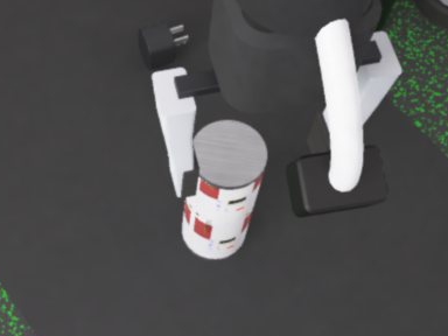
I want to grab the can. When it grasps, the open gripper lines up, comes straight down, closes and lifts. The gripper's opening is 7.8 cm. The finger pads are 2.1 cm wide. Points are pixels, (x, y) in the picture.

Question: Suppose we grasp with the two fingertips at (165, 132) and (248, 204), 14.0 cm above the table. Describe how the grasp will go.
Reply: The fingers miss it, and close on air.
